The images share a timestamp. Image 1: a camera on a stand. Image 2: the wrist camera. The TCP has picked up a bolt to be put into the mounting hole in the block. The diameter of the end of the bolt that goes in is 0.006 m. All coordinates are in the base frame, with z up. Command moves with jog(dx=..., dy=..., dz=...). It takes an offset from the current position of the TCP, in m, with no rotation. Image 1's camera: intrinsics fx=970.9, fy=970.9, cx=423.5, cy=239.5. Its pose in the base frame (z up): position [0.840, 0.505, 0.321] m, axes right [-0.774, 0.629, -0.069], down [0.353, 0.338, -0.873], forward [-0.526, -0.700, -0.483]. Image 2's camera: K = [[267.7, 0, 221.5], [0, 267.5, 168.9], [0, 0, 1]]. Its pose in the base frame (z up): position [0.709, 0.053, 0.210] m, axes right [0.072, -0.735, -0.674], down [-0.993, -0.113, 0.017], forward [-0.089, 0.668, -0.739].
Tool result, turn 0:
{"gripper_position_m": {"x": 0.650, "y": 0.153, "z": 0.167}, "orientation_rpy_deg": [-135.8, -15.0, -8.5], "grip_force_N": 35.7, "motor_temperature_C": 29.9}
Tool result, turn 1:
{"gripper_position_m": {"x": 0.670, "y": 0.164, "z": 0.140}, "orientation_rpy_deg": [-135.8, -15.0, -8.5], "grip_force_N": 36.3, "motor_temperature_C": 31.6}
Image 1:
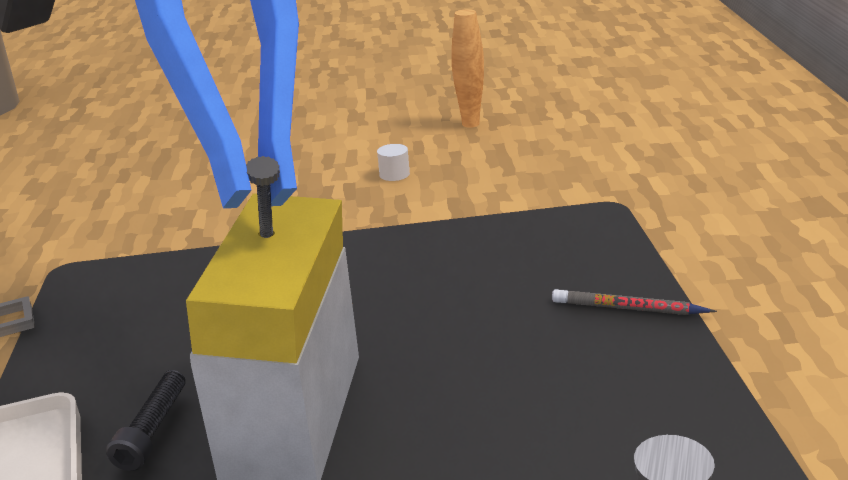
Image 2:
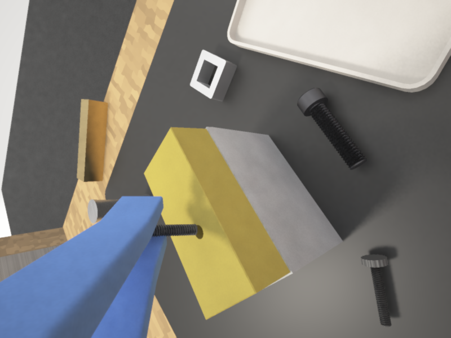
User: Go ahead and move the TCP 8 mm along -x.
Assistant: jog(dx=-0.008, dy=0.000, dz=0.000)
